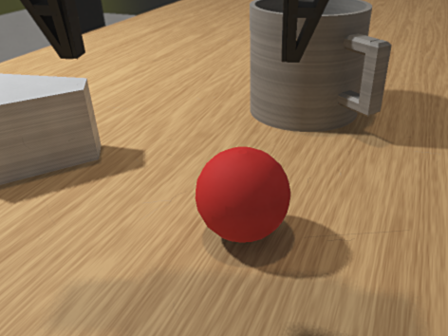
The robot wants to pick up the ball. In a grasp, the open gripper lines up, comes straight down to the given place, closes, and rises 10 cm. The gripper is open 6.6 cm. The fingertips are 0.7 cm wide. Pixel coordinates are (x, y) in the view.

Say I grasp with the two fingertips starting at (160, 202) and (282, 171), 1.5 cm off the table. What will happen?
A finger catches its edge, and pushes it aside.
